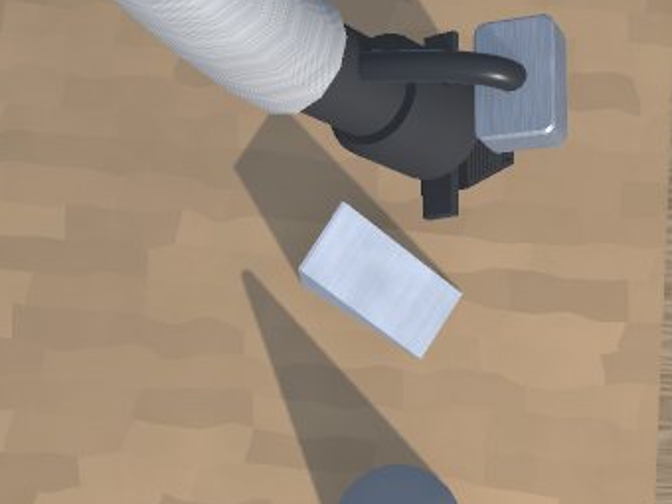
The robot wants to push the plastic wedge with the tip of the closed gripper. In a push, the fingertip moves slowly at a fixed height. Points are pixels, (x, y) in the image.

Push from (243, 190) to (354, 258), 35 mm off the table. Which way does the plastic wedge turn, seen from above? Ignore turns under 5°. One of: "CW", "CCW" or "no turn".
no turn
